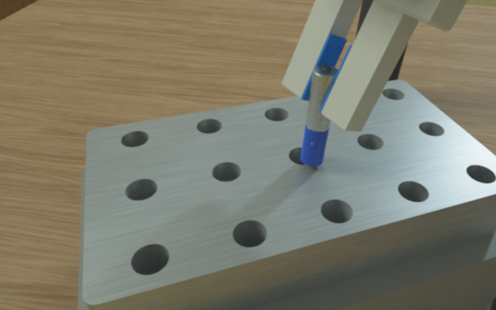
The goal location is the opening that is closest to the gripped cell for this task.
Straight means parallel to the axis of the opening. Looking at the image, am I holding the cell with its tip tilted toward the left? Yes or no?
Yes
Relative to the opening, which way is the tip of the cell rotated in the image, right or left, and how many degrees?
Left, 2.7 degrees
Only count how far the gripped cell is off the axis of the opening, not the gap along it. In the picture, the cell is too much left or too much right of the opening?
Too much right
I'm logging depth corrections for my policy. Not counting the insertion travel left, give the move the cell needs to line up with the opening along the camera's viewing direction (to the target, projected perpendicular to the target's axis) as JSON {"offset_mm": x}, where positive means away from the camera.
{"offset_mm": 4.6}
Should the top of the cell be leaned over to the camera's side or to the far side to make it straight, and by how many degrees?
To the camera's side, 2.3 degrees.
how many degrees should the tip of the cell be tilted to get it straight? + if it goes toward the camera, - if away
-2.3°
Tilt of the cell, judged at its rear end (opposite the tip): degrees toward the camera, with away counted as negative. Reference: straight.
-2.3°
